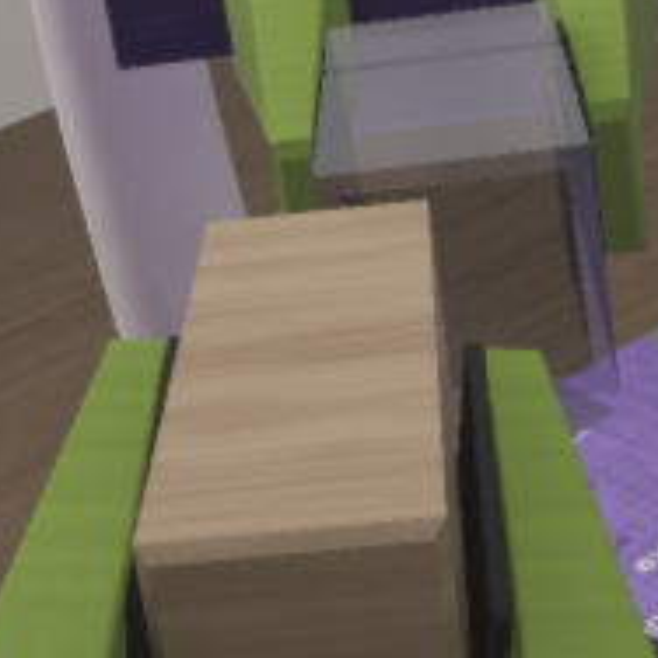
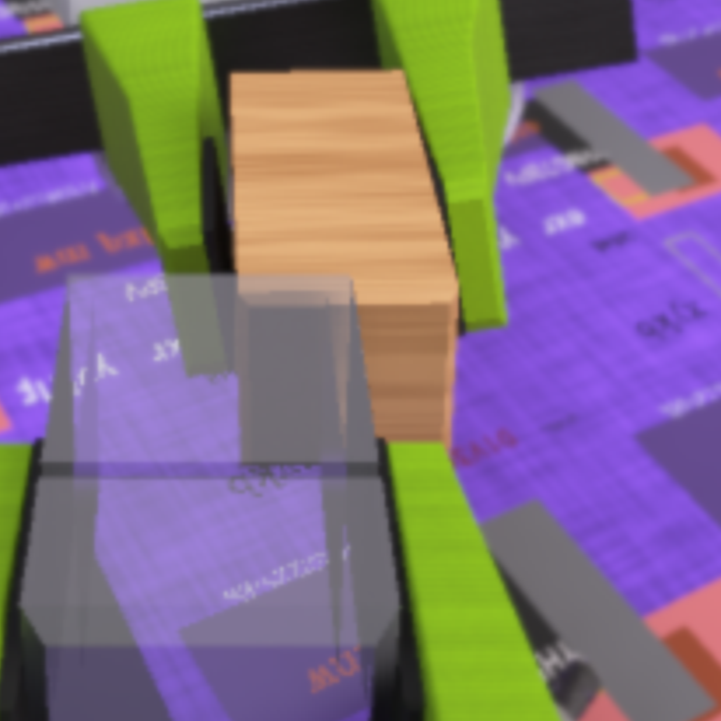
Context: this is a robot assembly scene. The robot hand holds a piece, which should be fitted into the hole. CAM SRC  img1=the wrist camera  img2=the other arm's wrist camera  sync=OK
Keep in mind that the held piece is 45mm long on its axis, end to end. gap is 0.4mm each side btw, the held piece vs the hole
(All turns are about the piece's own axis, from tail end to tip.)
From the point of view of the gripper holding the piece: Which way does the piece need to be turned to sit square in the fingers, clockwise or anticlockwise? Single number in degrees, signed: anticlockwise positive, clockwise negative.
-9

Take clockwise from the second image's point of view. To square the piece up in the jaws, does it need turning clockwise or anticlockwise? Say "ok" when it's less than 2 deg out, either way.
anticlockwise

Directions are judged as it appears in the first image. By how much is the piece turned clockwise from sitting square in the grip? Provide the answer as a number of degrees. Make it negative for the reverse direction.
-9
